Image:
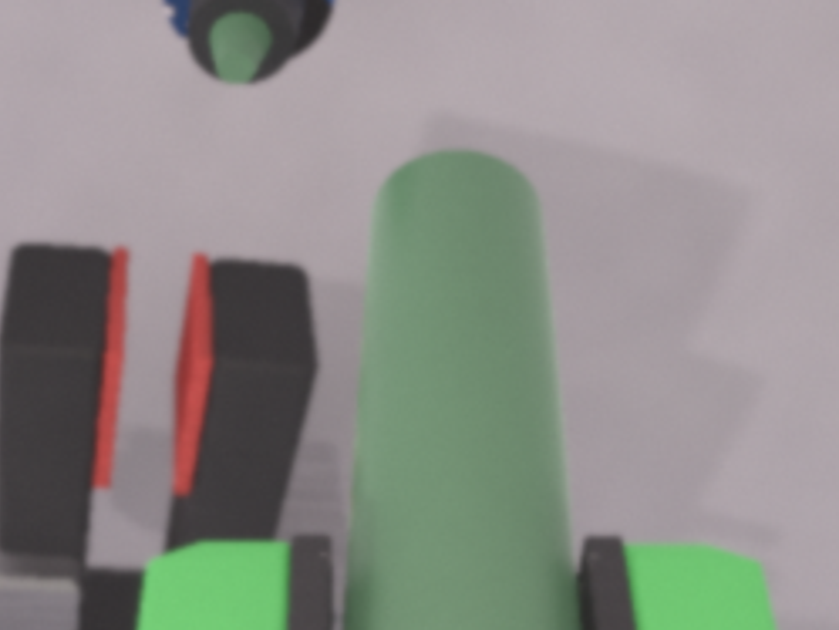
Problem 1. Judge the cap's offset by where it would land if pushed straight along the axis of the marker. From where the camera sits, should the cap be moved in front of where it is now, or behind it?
in front
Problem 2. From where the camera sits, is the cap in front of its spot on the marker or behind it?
behind
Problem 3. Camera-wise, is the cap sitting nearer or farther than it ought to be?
farther
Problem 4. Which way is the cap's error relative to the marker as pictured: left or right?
Right
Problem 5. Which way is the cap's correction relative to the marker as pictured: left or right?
Left
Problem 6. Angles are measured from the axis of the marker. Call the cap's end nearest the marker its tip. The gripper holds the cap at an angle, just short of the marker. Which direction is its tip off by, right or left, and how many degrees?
Right, 2 degrees
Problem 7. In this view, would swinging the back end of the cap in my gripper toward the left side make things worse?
Yes
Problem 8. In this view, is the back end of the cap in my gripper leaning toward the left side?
Yes
